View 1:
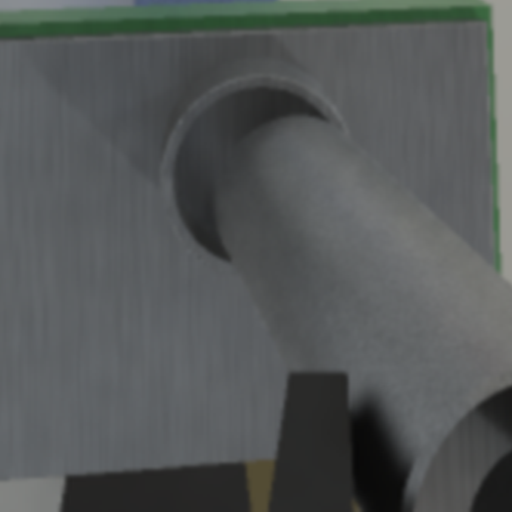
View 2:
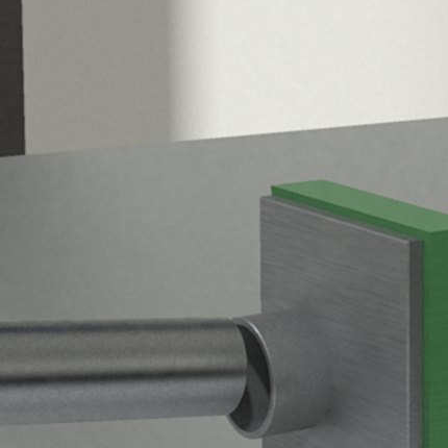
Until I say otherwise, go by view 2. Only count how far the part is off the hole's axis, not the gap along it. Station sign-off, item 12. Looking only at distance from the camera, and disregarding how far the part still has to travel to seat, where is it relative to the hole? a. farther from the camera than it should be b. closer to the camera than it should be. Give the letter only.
b

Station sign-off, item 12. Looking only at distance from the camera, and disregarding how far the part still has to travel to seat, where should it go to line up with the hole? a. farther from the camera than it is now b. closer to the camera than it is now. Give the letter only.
a

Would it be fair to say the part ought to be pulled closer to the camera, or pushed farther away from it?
pushed

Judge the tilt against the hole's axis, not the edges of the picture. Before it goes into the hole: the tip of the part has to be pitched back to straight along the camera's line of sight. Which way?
Toward the lens

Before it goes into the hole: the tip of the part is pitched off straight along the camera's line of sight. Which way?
Away from the lens

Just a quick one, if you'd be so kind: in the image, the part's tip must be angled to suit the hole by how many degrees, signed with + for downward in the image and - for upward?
-6.9°

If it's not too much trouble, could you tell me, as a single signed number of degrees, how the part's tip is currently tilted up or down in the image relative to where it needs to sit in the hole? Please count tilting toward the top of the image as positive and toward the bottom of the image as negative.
-6.9°

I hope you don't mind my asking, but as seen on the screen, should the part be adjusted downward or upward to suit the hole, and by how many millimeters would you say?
Downward, 5 mm

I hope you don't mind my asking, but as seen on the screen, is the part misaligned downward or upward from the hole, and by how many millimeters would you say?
Upward, 5 mm
